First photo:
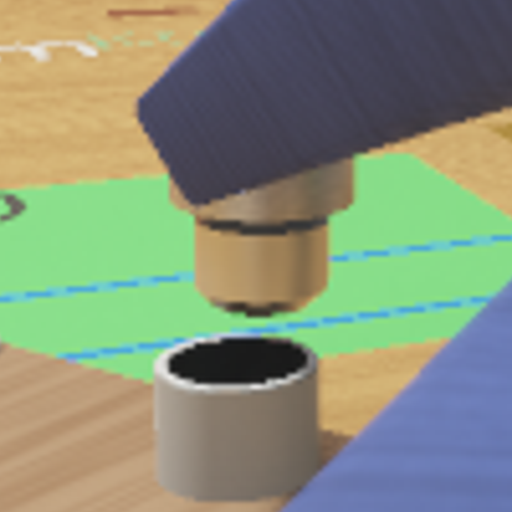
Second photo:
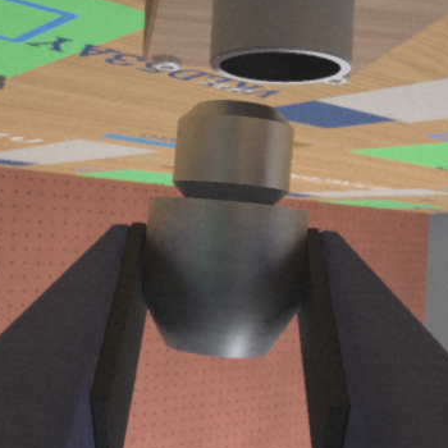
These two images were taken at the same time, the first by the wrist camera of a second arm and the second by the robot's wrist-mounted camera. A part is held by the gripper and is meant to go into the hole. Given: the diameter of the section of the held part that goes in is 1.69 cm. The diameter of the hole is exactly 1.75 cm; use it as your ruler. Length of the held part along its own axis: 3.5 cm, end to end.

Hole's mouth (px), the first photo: (237, 361)
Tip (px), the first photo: (261, 303)
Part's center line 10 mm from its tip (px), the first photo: (262, 229)
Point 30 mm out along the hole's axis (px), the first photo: (235, 135)
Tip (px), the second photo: (237, 108)
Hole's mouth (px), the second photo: (279, 68)
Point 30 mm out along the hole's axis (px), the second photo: (269, 276)
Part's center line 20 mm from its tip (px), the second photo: (225, 246)
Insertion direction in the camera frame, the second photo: [0.05, -1.00, 0.01]
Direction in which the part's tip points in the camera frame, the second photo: [0.09, -1.00, 0.01]
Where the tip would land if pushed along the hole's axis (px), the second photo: (239, 66)
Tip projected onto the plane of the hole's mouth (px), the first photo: (261, 347)

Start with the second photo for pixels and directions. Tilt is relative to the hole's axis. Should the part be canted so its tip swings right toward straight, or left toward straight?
Left

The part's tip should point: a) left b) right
a

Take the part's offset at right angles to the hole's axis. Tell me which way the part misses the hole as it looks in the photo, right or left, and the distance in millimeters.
Left, 5.8 millimeters

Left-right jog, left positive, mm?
-5.8 mm

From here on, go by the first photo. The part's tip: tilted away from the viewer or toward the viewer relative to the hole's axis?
Toward

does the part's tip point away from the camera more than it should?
no
